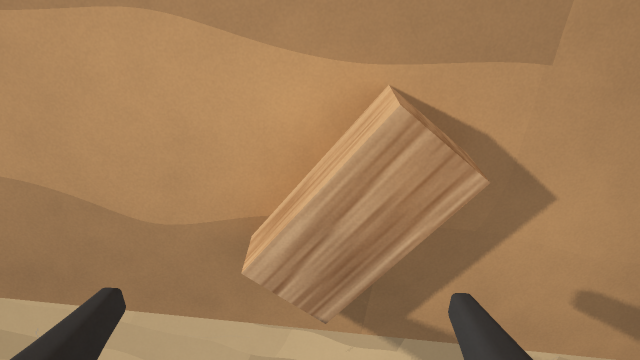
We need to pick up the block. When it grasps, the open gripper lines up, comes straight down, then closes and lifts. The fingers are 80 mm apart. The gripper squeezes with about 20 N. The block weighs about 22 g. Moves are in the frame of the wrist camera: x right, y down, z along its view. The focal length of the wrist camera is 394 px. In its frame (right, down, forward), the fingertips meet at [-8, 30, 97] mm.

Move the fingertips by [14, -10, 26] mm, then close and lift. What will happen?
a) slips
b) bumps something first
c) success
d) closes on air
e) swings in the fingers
c

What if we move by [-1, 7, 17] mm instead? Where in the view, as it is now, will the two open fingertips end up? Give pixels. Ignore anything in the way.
[148, 306] and [426, 311]

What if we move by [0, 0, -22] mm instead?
[65, 333] and [488, 340]
